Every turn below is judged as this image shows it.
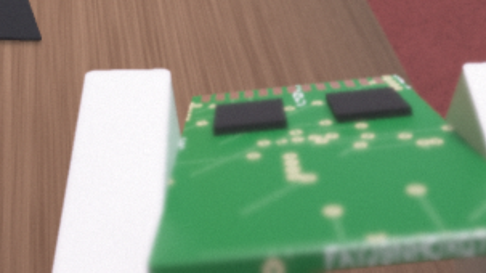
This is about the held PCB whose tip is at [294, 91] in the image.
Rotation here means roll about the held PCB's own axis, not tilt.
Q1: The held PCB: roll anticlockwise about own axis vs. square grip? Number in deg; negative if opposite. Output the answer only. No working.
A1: 5
